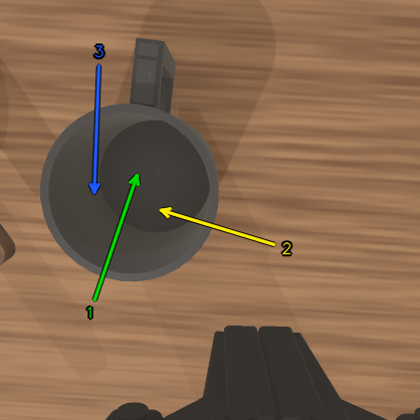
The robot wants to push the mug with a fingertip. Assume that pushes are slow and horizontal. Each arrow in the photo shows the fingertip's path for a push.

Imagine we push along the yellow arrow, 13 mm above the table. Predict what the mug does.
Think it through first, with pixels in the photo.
The push goes from (273, 244) to (161, 210).
In the photo, it goes mostly left.
The center of mass is at (148, 170). Projected to the push's height, it's at (154, 167).
The push's line passes below the center of mass.
Pushing left, below the center of mass, turns it clockwise.
Answer: It slides, and turns clockwise by about 50° (seen from above).
